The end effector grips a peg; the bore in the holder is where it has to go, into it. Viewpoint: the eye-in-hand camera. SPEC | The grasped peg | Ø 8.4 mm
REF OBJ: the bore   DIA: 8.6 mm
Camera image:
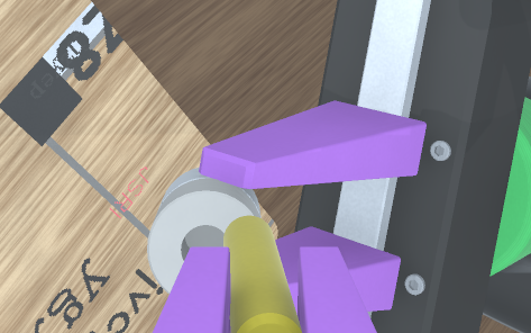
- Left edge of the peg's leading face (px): (228, 238)

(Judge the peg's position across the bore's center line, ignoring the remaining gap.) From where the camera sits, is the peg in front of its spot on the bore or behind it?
in front

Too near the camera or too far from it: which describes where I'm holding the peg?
Too near the camera.
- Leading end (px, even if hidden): (248, 238)

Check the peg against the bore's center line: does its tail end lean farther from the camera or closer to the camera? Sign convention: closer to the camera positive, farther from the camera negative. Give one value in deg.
-1
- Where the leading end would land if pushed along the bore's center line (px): (247, 228)

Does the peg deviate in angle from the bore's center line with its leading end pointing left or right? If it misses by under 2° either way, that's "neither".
Left

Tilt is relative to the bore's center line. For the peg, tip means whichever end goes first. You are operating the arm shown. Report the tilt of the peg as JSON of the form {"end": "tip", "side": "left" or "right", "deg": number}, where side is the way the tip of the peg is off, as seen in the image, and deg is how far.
{"end": "tip", "side": "left", "deg": 3}
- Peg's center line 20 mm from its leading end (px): (256, 283)
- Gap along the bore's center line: 6.0 mm
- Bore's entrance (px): (205, 249)
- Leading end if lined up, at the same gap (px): (204, 260)
